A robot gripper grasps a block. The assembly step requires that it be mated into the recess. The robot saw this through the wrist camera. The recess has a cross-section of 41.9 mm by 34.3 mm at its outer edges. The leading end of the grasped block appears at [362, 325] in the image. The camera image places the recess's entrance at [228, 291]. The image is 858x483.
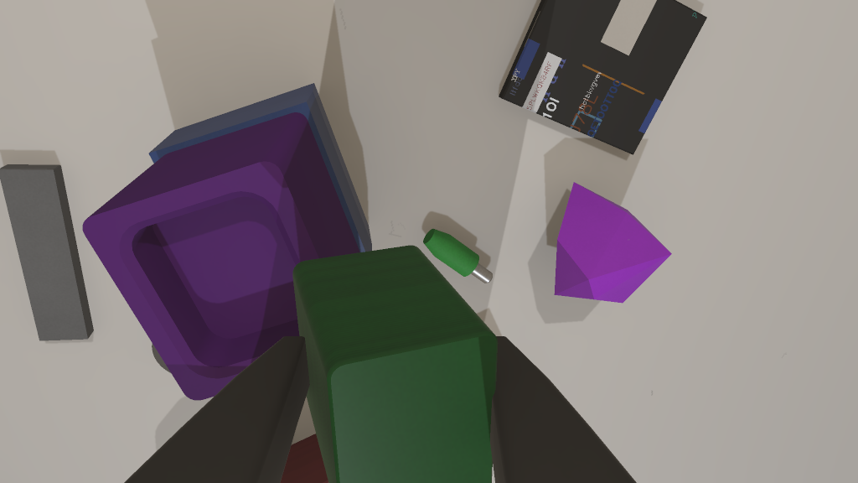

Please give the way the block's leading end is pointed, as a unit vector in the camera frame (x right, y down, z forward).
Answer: [-0.34, -0.36, 0.87]
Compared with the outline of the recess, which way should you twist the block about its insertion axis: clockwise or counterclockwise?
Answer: Twist it counterclockwise.
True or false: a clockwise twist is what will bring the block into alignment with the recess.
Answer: False
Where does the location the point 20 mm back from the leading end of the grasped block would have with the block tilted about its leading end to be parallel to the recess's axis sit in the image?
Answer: [359, 383]
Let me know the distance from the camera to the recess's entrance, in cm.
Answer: 14.8 cm
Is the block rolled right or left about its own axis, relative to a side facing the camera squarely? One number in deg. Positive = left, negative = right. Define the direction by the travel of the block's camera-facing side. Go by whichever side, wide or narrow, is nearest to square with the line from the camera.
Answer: -19
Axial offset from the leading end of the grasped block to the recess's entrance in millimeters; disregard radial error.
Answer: 18 mm
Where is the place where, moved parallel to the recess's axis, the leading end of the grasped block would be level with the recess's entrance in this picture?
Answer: [364, 285]
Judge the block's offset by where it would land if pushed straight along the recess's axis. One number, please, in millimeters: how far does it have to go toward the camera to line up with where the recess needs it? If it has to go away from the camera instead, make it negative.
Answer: -10 mm
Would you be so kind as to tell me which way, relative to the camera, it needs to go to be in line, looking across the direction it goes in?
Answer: Away from the camera
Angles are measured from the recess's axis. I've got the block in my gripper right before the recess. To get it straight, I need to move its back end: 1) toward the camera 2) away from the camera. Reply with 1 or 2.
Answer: 2
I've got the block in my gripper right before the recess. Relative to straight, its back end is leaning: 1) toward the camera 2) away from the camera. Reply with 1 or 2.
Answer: 1
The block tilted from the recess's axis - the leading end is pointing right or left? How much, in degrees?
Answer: 14 degrees left
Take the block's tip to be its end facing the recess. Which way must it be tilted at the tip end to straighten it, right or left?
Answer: right
